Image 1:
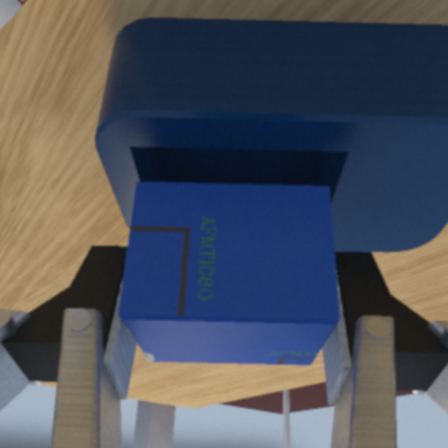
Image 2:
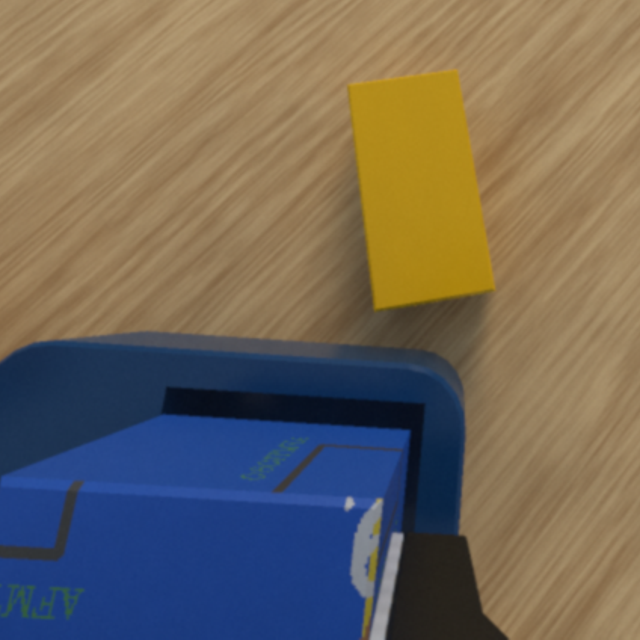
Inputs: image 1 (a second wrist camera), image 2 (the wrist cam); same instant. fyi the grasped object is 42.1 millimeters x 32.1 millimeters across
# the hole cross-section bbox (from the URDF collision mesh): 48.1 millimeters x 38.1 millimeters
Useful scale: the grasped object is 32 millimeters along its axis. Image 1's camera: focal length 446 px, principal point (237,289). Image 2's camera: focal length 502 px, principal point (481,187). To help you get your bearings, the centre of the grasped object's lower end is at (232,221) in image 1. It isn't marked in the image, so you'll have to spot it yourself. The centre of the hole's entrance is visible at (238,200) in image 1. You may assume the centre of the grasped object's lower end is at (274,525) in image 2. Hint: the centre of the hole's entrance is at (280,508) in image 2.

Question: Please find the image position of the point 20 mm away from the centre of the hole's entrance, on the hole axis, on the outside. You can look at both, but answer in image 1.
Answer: (236,270)

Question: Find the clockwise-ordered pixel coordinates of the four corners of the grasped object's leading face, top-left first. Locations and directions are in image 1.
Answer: (140,181), (325,185), (304,253), (161,249)

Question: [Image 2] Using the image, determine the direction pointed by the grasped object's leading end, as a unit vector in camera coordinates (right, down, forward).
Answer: [-0.04, 0.22, 0.97]

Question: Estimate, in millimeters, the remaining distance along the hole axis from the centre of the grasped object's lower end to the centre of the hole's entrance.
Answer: 6 mm

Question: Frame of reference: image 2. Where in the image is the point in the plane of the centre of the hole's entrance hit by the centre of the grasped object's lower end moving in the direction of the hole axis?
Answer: (287,509)

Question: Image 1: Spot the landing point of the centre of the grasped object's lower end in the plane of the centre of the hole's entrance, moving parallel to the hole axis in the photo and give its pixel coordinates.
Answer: (233,200)

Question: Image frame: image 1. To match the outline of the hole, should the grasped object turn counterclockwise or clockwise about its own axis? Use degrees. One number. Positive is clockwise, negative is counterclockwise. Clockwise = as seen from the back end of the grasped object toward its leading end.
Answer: 0

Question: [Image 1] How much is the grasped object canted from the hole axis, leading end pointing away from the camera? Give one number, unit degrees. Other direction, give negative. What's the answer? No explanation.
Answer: 0

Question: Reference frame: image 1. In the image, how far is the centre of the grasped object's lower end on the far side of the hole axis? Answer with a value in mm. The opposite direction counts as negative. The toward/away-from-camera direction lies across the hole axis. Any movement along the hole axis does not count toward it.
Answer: 0

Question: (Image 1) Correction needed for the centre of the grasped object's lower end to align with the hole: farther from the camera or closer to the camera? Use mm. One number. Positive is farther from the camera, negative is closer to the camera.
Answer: 0
